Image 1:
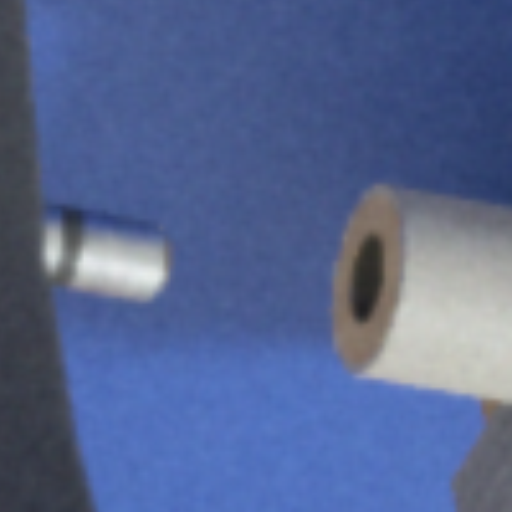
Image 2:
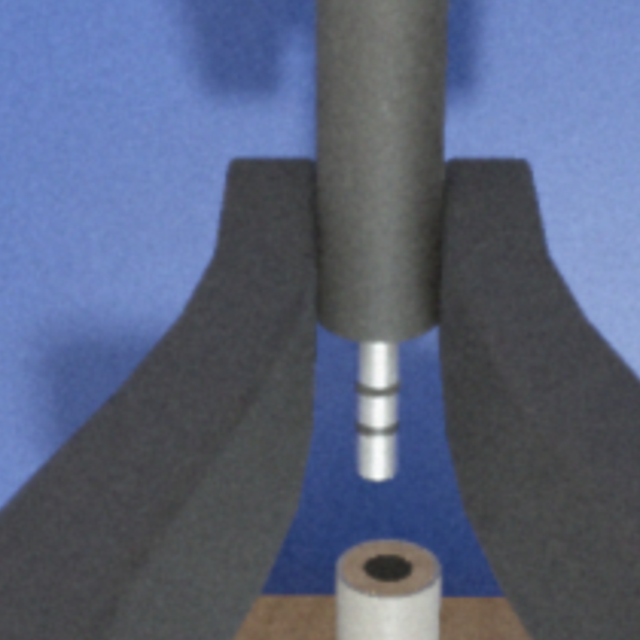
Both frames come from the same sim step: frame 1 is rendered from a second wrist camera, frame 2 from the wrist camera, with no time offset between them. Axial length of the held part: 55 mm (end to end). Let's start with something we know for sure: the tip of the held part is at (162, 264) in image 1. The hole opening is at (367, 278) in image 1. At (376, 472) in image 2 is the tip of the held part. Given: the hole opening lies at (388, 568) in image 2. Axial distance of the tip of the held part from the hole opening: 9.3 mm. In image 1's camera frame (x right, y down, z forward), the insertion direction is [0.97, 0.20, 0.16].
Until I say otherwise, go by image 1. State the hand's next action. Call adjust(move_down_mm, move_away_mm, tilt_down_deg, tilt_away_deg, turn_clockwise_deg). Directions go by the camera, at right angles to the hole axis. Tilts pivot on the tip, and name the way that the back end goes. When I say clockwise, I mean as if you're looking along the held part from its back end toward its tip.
adjust(-1.0, -0.5, 0, 0, 0)

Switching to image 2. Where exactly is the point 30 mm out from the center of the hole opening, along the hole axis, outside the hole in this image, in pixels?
(392, 233)

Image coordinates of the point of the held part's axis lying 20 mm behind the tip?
(379, 243)

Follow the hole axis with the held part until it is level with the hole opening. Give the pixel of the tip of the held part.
(375, 570)

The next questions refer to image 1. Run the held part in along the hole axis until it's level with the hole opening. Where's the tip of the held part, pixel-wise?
(360, 299)
